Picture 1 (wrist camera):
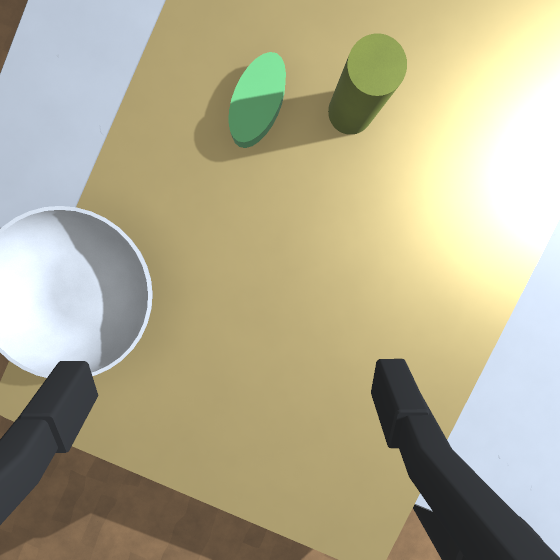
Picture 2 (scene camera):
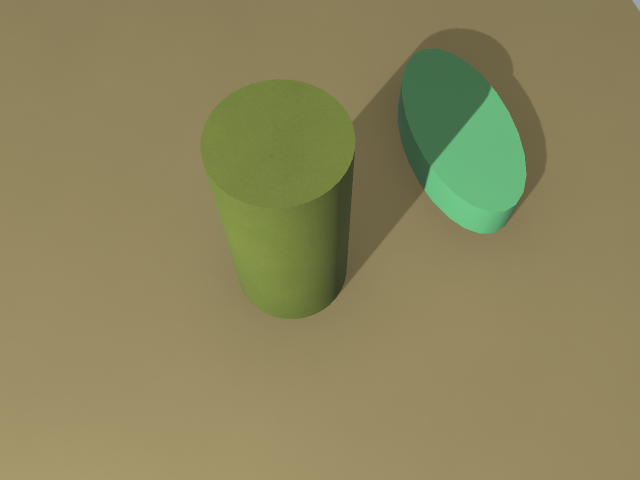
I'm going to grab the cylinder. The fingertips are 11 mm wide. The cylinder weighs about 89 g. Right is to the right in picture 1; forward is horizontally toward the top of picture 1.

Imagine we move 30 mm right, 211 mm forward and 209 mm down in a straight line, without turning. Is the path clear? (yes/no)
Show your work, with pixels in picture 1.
Path of the gripper's tip: (235, 377) to (294, 36)
Height above the table: 227 mm to 19 mm
After 209 mm, a finger hits the cylinder at (359, 89).
Answer: no
